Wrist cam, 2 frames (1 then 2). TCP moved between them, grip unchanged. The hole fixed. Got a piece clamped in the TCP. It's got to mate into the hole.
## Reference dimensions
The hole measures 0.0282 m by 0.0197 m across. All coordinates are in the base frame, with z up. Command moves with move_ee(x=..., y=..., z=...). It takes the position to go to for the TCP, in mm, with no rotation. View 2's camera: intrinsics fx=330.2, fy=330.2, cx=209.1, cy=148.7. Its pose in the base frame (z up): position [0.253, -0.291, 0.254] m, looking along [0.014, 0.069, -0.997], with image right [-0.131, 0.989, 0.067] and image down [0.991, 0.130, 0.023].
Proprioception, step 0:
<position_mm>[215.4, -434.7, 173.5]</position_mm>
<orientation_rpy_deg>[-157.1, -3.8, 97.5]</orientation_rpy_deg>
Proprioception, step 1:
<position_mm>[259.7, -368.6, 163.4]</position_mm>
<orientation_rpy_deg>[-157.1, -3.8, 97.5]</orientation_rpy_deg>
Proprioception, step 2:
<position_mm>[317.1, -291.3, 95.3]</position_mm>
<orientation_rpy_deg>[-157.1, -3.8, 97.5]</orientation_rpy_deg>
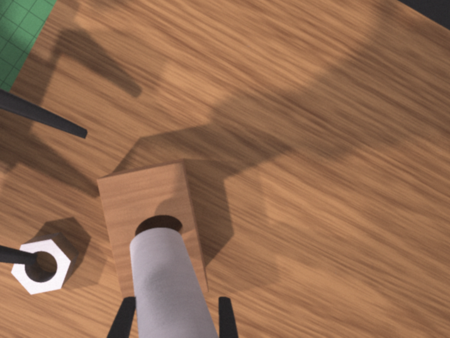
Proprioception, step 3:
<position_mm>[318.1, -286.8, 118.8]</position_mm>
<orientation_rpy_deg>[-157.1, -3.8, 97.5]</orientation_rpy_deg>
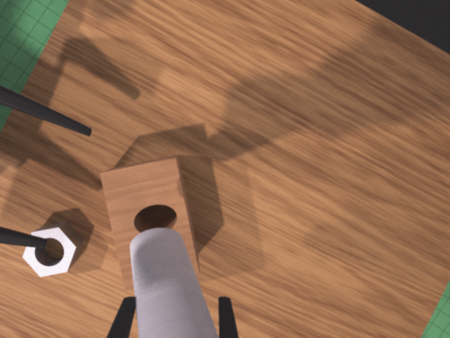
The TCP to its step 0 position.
move_ee(x=215.4, y=-434.7, z=173.5)
